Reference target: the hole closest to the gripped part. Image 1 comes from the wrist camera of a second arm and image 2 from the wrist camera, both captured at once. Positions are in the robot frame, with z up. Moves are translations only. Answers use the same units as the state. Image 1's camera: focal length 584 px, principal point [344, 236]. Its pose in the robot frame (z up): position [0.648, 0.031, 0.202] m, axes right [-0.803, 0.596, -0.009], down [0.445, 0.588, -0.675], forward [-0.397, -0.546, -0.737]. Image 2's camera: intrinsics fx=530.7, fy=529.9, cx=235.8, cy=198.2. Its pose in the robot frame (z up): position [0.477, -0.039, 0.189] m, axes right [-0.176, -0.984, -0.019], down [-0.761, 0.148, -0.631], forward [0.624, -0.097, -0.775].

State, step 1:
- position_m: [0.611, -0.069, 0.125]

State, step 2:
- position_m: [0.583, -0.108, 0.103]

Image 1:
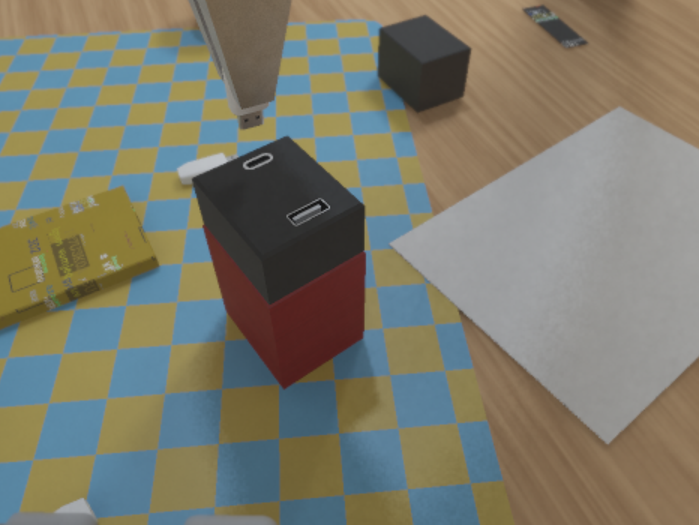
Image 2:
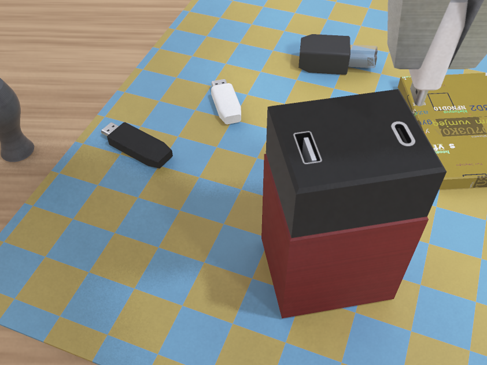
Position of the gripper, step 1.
[0.611, -0.069, 0.125]
